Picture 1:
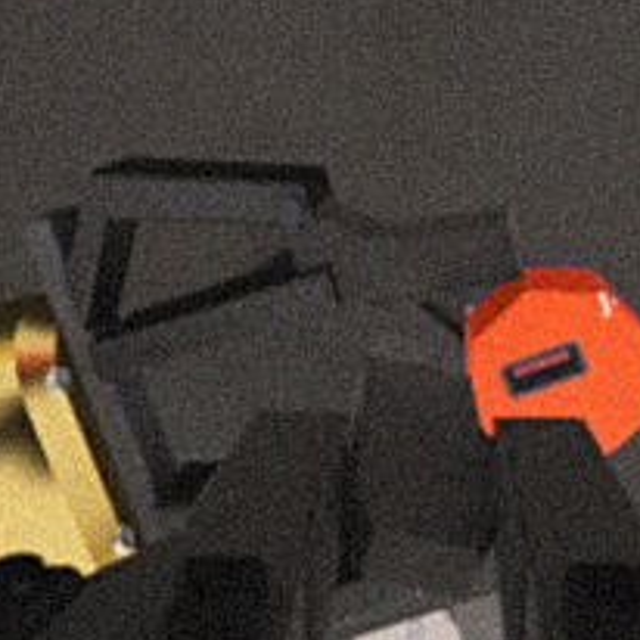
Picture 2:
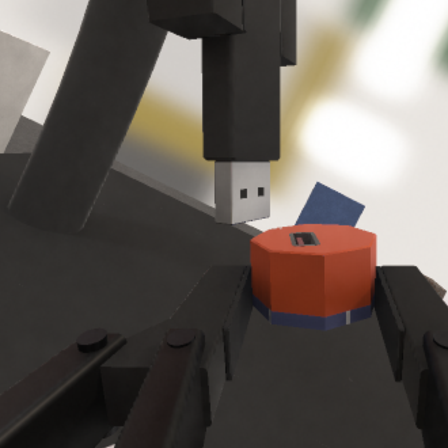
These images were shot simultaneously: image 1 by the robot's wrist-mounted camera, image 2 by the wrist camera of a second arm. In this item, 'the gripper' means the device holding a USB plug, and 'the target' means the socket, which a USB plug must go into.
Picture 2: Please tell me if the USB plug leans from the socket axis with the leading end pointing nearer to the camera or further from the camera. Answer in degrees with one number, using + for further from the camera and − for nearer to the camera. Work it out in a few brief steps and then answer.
Leading end at (243, 220)
30 mm back along its center line: (243, 68)
If it were straight, that would be at (238, 67)
The difference has a component of 1.0 px further from the camera
At about 1.18 px/mm, that's 1.0 / 1.18 = 0.8 mm
Its rear end leans asin(0.8 / 30) = 2° that way, so its leading end points nearer to the camera
Final answer: -2
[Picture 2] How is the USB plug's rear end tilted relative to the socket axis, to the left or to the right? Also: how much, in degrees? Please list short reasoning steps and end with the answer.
Leading end at (243, 220)
30 mm back along its center line: (243, 68)
If it were straight, that would be at (238, 67)
The difference has a component of 4.7 px to the right
At about 5.18 px/mm, that's 4.7 / 5.18 = 0.9 mm
Its rear end leans asin(0.9 / 30) = 2° that way, so its leading end points to the left
Final answer: right, 2°
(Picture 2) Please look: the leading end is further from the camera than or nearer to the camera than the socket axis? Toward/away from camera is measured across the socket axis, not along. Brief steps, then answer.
Picture 2: leading end at (243, 220), socket at (303, 238)
Picture 1: leading end at (412, 354), socket at (543, 370)
Let g be the gap along the axis, d the offset away from picture 2's camera, and s the offset to the right in picture 2
s ≈ -13.4 mm
In picture 2 it looks 4.0 mm out along the axis: 0.97 g + 0.24 d + 0.02 s = 4.0
In picture 1 it looks -18.4 mm across the axis (right is positive): 1.0 d + 0.03 s = -18.4
Solving: g = 8.9 mm, d = -18.0 mm
Final answer: nearer
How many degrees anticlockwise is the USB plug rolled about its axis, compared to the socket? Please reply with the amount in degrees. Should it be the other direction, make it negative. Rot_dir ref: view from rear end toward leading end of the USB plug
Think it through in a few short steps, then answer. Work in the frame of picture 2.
Across its leading end, its midline runs from (235, 219) to (252, 221)
Matched to the socket, that would run from (232, 220) to (255, 220)
So it's rolled about 38° clockwise
Final answer: -38
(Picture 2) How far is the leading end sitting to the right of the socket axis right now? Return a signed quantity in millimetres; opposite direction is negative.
-13.4
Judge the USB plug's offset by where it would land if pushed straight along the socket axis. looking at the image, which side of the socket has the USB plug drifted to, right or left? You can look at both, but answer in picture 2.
left
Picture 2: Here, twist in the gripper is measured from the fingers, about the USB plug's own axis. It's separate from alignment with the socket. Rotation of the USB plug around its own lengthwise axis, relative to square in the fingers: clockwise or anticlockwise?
clockwise
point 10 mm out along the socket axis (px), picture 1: (552, 395)
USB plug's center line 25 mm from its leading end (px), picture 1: (415, 431)
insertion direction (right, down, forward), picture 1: [-0.01, -0.25, 0.97]
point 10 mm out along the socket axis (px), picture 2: (303, 199)
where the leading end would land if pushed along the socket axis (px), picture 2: (245, 262)
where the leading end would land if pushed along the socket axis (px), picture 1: (413, 334)
